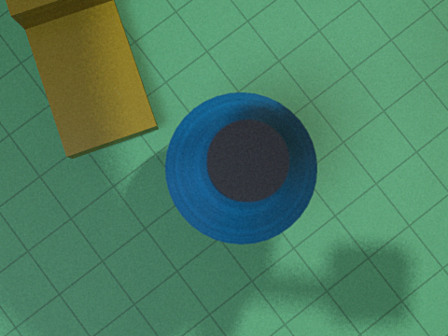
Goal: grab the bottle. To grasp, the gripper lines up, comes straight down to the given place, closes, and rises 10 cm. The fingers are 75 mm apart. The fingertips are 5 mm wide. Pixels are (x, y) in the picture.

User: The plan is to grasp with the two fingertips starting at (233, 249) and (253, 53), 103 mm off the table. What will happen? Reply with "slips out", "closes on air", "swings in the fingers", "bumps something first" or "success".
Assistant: success
